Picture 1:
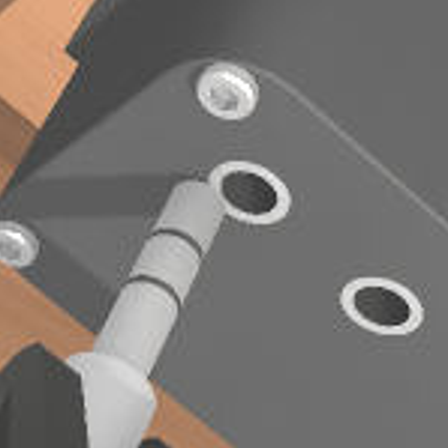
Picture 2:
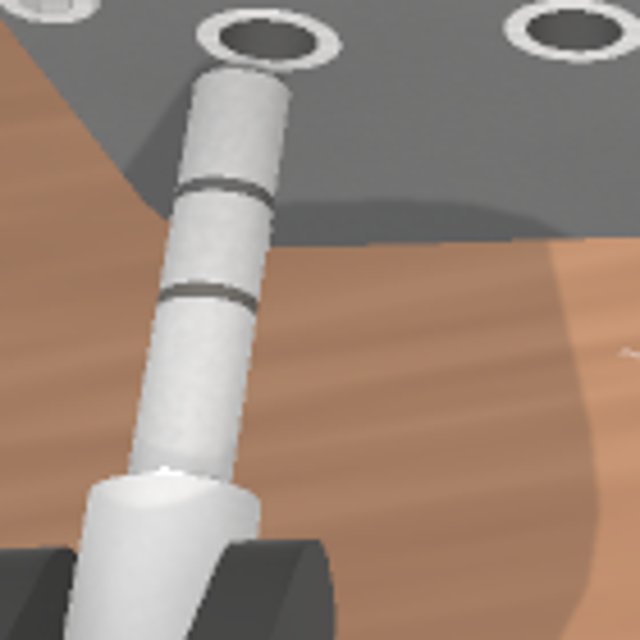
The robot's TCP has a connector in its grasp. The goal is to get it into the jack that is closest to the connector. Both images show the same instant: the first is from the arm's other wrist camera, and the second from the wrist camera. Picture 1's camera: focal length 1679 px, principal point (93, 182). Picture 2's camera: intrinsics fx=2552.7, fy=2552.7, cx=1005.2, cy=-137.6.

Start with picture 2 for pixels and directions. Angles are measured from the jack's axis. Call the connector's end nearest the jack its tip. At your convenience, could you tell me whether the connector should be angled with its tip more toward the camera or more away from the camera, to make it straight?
Toward
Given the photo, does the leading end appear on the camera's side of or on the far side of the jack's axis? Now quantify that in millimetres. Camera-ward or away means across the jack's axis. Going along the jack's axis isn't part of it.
Far side, 5.6 mm
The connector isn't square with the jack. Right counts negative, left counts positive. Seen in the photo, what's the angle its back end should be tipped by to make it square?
-2°
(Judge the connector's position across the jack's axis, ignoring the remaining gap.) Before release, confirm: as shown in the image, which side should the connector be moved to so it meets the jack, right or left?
Right
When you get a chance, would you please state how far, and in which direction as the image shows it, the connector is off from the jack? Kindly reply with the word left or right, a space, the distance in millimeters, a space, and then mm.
left 1.3 mm
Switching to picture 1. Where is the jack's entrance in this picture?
(248, 192)
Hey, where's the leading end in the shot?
(201, 196)
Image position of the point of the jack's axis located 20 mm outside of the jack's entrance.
(189, 322)
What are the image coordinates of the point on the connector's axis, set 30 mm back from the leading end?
(107, 389)
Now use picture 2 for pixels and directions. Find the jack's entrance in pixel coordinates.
(268, 39)
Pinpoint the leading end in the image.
(244, 77)
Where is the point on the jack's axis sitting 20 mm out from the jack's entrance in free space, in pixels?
(234, 320)
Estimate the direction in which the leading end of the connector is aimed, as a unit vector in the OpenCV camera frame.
[-0.01, -0.85, 0.53]
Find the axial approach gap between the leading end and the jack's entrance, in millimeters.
0.4 mm
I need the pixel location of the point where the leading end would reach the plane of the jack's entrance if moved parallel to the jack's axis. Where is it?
(245, 72)
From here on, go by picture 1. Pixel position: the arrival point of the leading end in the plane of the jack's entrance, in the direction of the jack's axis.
(203, 193)
